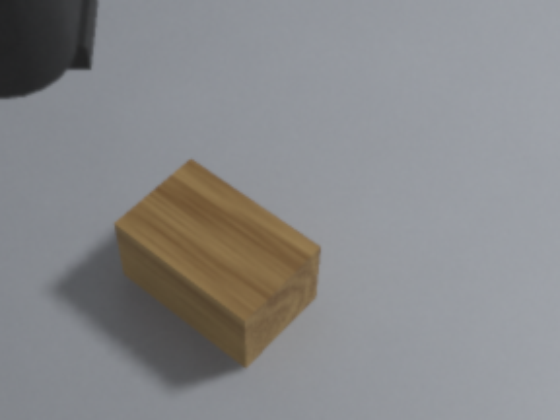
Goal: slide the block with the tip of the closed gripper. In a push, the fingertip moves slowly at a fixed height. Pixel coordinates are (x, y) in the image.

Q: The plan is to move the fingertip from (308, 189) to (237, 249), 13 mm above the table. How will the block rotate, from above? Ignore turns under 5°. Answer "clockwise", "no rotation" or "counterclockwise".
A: no rotation
